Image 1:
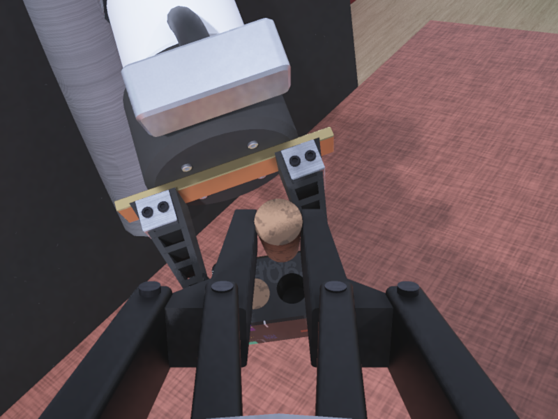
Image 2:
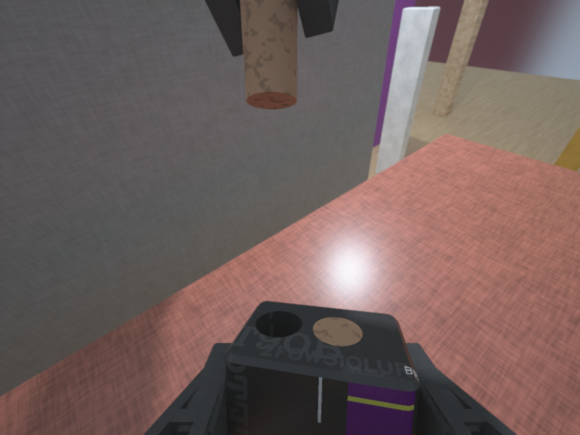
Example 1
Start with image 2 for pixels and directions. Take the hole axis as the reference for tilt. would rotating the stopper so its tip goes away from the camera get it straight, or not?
yes
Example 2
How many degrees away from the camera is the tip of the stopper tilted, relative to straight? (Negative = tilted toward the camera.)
-4°
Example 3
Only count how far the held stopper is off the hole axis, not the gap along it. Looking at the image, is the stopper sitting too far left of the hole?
Yes
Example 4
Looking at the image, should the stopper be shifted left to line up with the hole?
No
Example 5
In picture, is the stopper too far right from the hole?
No
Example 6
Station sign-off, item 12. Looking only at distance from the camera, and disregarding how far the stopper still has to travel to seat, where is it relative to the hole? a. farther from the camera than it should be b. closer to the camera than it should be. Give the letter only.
b
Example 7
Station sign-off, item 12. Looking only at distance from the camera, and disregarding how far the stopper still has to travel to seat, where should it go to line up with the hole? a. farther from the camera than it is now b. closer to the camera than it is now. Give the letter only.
a
